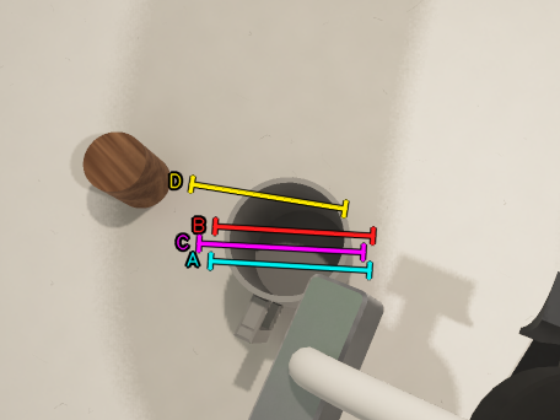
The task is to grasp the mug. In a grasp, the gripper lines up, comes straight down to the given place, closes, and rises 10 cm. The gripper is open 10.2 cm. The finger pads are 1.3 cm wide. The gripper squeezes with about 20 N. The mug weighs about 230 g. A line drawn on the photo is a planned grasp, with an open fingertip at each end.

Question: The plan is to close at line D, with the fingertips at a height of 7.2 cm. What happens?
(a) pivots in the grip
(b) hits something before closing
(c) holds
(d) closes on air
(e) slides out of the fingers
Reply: b
